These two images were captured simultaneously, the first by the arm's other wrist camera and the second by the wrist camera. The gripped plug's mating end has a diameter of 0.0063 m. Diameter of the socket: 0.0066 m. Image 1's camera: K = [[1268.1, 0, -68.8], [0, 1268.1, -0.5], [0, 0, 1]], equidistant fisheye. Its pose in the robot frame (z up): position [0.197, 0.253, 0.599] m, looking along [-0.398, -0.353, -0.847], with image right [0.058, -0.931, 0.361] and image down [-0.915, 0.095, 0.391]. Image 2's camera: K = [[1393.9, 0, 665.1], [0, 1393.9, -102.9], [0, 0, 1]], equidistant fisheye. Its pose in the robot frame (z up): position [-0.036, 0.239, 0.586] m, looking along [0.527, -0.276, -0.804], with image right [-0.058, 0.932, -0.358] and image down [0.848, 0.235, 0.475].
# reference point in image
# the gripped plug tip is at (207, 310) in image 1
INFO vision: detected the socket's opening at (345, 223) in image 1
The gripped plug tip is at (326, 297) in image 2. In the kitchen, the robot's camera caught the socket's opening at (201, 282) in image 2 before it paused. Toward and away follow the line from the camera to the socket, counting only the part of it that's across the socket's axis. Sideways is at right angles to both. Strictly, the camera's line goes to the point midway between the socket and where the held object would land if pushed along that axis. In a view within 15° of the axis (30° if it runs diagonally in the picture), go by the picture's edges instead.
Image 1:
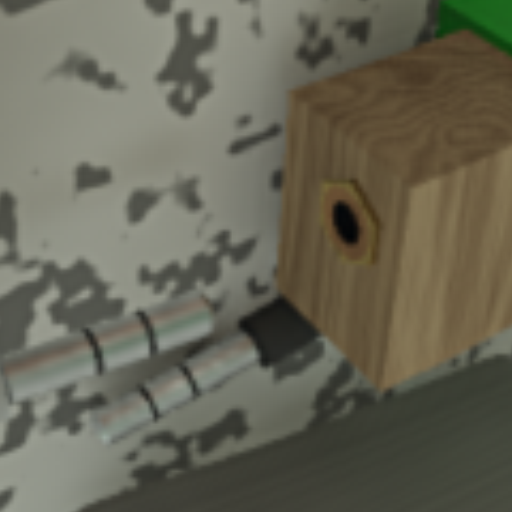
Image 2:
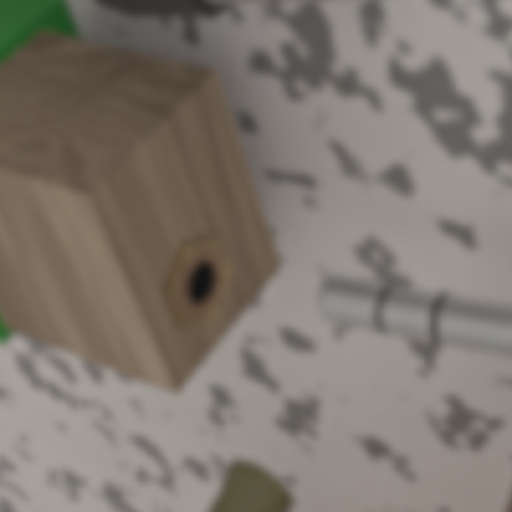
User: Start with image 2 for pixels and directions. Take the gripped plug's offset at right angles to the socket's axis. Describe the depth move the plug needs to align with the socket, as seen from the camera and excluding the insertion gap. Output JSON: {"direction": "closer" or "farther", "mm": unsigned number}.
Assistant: {"direction": "farther", "mm": 4.4}
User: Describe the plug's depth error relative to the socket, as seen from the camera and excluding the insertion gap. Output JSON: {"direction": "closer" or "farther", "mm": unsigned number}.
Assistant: {"direction": "closer", "mm": 4.4}
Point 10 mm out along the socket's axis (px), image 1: (287, 246)
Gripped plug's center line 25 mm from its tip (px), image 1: (33, 371)
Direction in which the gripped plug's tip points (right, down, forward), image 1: [0.94, -0.25, 0.22]
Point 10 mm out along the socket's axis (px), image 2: (259, 300)
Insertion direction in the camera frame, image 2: [-0.93, -0.09, 0.36]
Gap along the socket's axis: 22.8 mm
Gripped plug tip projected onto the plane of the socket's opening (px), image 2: (188, 256)
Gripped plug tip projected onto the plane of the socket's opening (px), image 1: (344, 254)
